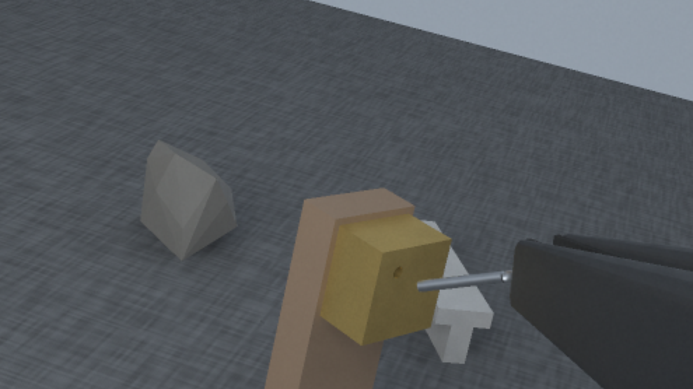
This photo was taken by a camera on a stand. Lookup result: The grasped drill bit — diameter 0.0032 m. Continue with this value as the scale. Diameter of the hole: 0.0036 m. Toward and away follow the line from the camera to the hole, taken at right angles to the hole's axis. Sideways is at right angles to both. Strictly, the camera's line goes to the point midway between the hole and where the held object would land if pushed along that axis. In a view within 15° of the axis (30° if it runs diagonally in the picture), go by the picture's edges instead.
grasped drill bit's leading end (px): (418, 286)
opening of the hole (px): (398, 272)
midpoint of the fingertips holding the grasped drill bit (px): (537, 268)
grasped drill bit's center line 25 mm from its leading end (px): (500, 276)
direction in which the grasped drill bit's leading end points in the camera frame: [-0.85, 0.21, 0.49]
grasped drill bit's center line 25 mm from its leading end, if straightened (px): (485, 329)
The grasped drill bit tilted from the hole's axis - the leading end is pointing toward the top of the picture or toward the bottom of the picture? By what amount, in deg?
down, 34°
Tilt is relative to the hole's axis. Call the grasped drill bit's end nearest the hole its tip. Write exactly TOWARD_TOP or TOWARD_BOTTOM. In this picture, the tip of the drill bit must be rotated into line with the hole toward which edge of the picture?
TOWARD_TOP
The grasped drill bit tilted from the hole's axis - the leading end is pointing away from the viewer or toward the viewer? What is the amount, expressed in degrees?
0°
